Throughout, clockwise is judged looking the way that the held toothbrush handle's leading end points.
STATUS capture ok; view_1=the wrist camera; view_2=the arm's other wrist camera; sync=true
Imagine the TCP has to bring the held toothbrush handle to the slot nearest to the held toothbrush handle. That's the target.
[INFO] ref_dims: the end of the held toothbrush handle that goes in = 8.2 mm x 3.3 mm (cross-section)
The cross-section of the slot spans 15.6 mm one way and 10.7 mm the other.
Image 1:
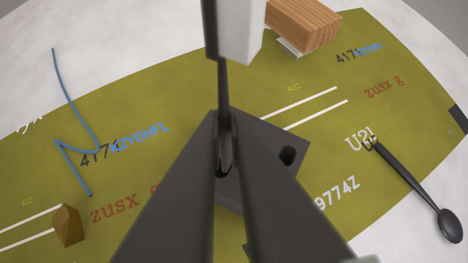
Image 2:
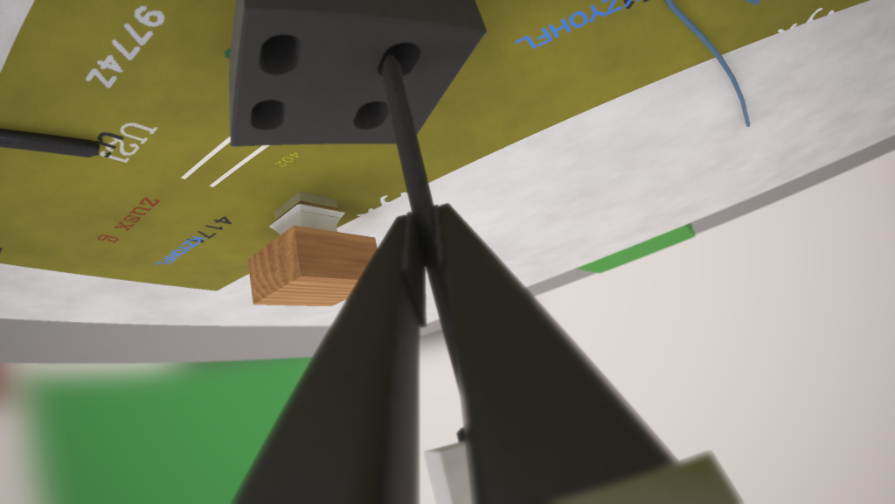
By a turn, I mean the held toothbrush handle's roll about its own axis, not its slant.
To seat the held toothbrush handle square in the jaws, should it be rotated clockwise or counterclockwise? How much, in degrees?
counterclockwise, 32°

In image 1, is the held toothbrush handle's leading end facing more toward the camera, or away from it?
away
